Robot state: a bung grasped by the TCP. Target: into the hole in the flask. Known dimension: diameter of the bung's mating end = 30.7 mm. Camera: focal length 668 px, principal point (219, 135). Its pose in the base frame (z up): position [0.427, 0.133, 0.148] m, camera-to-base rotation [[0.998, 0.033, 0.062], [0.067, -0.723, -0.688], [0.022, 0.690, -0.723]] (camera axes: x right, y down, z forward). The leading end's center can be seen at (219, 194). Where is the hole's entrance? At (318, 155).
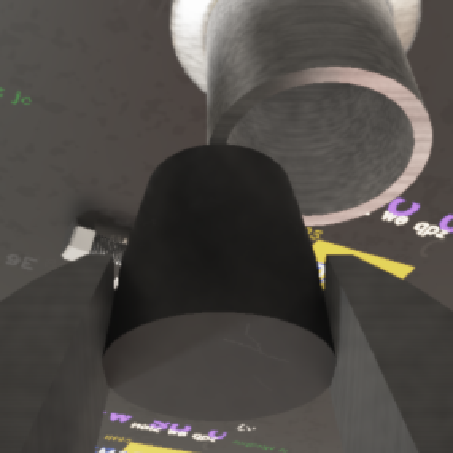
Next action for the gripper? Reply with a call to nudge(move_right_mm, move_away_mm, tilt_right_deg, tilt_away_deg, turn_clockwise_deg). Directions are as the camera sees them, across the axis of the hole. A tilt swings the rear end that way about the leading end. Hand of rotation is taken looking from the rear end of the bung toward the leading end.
nudge(17.5, -5.4, 1, -1, 0)

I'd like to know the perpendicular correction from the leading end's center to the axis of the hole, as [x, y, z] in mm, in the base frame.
[16.1, 8.6, 0.0]

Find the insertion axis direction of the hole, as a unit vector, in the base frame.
[0.00, 0.00, -1.00]

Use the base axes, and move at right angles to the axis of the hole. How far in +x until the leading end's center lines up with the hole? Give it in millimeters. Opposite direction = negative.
+16.1
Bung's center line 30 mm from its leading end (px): (219, 357)
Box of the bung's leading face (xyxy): [147, 143, 291, 237]
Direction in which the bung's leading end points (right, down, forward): [0.00, -0.70, 0.71]
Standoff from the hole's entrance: 1.6 mm
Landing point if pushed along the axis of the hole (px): (219, 186)
